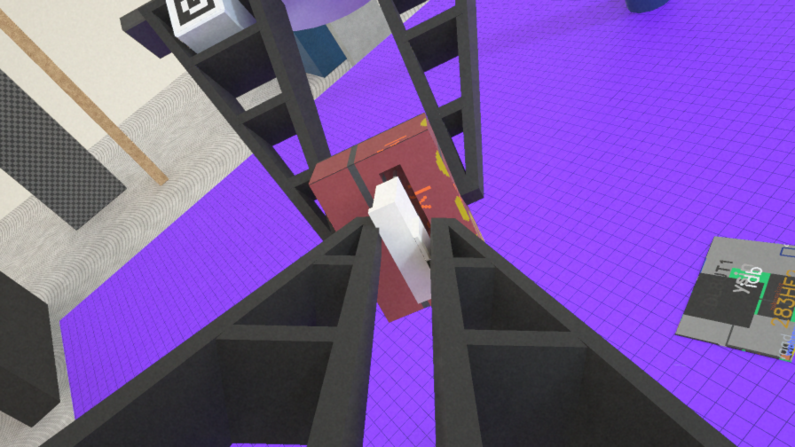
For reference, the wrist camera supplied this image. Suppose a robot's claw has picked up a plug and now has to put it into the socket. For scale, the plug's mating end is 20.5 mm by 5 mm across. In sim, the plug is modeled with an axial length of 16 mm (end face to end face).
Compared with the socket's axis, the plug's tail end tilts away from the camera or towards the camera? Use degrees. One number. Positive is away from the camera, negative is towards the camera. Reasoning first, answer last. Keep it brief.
Leading end at (408, 220)
10 mm back along its center line: (407, 241)
If it were straight, that would be at (408, 240)
The difference has a component of 0.6 px away from the camera
At about 4.46 px/mm, that's 0.6 / 4.46 = 0.1 mm
Its tail end leans asin(0.1 / 10) = 1° that way, so its leading end points towards the camera
Answer: 1
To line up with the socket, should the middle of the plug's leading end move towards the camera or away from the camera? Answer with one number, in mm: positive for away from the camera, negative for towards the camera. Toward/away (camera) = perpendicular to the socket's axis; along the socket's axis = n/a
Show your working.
Leading end at (408, 220), socket at (408, 206)
Gap along the axis ≈ 12.2 mm
Pushed straight in, it lands at (407, 199)
Its miss has a component of 7.0 px towards the camera
Scale that way ≈ 3.9 px/mm
Offset = 7.0 / 3.9 = 1.8 mm
Answer: 1.8
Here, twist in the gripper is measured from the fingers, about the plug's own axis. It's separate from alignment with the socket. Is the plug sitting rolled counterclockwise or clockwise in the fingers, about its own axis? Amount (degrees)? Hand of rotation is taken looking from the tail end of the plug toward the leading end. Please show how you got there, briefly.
Across its leading end, its midline runs from (397, 225) to (418, 216)
Square in the fingers, that would run from (396, 220) to (419, 220)
So it's rolled about 26° counterclockwise
Answer: counterclockwise, 26°
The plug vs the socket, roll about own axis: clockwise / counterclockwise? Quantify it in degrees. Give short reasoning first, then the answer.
Across its leading end, its midline runs from (397, 225) to (418, 216)
Matched to the socket, that would run from (397, 225) to (418, 216)
So it's rolled about 0°
Answer: 0°
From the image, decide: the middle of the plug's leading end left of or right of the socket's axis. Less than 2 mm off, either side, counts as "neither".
neither
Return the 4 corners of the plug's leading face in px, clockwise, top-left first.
(376, 185), (397, 176), (437, 254), (417, 262)
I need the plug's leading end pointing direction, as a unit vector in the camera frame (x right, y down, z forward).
[0.03, -0.42, 0.91]
